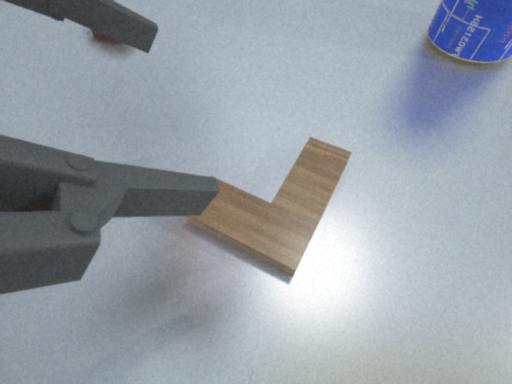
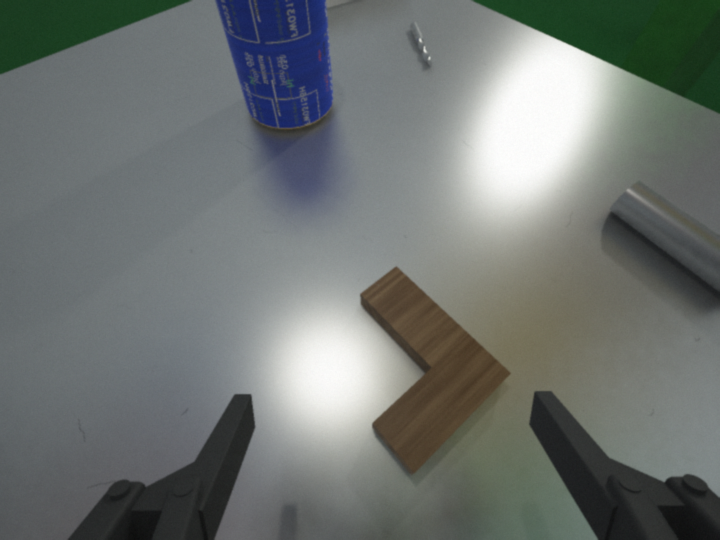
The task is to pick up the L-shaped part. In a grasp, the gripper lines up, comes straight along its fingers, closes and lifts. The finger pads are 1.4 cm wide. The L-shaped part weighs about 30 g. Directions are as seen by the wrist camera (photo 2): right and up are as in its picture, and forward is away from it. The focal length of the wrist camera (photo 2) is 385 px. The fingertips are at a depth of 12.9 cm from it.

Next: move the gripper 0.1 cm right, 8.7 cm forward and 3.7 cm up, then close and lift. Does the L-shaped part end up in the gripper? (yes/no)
no

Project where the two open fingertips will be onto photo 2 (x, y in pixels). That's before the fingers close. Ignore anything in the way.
[298, 289] and [464, 287]

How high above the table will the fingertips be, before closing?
2.2 cm

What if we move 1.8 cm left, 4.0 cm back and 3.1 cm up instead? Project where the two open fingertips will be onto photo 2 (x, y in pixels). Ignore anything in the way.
[126, 341] and [528, 337]

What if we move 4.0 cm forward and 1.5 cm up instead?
[278, 343] and [490, 341]
